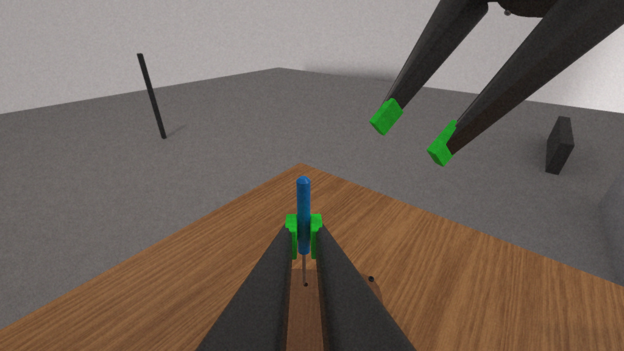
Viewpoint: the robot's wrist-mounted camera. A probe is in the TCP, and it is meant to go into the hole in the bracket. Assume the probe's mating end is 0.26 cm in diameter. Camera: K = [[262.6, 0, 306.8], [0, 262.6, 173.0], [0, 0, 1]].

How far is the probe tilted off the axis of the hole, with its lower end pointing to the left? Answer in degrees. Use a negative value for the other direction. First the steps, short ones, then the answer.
Lower end at (304, 284)
50 mm back along its center line: (303, 228)
If it were straight, that would be at (303, 230)
The difference has a component of 0.0 px to the right
At about 1.66 px/mm, that's 0.0 / 1.66 = 0.0 mm
Its back end leans asin(0.0 / 50) = 0° that way
So: 0

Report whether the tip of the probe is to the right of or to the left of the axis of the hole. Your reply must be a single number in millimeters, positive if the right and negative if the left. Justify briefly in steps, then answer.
Lower end at (304, 284), hole at (305, 284)
Gap along the axis ≈ 3.9 mm
Pushed straight in, it lands at (304, 288)
Its miss has a component of 1.4 px to the left
Scale that way ≈ 1.41 px/mm
Offset = 1.4 / 1.41 = 1.0 mm
So: -1.0

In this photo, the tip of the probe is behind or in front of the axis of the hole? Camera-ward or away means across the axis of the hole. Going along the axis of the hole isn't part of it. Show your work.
Lower end at (304, 284), hole at (305, 284)
Gap along the axis ≈ 3.9 mm
Pushed straight in, it lands at (304, 288)
Its miss has a component of 3.7 px toward the viewer
Scale that way ≈ 1.24 px/mm
Offset = 3.7 / 1.24 = 3.0 mm
So: in front

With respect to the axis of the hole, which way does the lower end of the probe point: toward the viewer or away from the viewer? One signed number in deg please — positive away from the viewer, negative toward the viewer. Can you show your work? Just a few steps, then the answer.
Lower end at (304, 284)
50 mm back along its center line: (303, 228)
If it were straight, that would be at (303, 230)
The difference has a component of 2.3 px away from the viewer
At about 1.14 px/mm, that's 2.3 / 1.14 = 2.0 mm
Its back end leans asin(2.0 / 50) = 2° that way, so its lower end points toward the viewer
So: -2

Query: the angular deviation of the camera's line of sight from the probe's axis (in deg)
39°

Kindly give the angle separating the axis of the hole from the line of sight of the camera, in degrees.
37°

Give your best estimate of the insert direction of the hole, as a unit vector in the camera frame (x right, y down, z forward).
[0.00, 0.87, 0.50]

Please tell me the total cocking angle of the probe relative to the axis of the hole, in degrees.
2°
